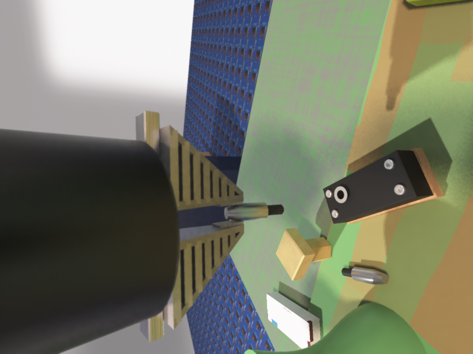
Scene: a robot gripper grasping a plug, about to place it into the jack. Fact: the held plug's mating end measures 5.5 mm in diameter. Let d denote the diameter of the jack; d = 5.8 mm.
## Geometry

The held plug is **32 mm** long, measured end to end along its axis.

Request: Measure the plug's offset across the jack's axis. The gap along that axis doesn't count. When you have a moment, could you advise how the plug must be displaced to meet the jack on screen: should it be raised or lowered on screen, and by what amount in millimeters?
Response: Raised, 6.1 mm
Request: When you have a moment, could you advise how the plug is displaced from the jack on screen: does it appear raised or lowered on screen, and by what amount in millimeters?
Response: Lowered, 6.1 mm
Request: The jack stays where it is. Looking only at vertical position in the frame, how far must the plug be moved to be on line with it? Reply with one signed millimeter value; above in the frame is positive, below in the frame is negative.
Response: +6.1 mm
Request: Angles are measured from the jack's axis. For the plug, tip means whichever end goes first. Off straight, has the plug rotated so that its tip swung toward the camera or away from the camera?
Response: Toward the camera
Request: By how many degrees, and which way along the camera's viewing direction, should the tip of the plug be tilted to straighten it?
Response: 2.3° away from the camera
